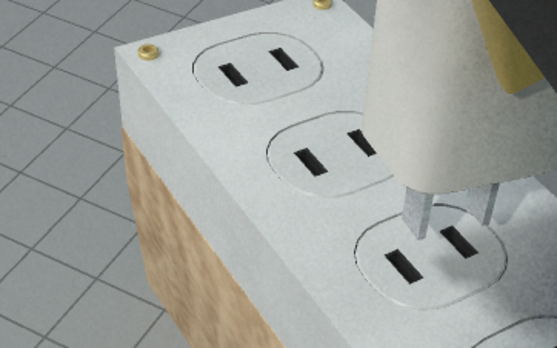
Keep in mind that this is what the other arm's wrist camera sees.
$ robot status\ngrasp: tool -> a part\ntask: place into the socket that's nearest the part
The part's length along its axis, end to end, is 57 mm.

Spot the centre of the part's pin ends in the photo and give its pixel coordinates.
x=445, y=222
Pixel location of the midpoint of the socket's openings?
x=431, y=253
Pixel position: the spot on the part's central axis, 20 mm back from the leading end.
x=465, y=125
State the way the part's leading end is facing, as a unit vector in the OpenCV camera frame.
[-0.08, 0.73, 0.68]
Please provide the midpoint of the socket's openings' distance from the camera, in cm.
16.9 cm
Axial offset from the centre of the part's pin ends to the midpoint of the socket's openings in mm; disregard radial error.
8.4 mm
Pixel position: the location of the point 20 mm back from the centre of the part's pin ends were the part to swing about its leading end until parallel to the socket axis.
x=467, y=134
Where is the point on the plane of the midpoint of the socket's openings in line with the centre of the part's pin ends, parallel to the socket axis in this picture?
x=436, y=255
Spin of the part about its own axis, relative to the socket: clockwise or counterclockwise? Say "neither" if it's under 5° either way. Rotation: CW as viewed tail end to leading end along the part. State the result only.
clockwise
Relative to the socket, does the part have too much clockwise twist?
Yes.
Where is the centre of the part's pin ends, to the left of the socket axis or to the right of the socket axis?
right
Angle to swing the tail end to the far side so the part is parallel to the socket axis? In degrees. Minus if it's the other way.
-6.3
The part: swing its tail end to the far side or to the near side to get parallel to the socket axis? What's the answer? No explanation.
near side
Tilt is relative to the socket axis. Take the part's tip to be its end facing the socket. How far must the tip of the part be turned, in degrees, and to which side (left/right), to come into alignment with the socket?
2.0 degrees, left
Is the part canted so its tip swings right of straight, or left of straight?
Right
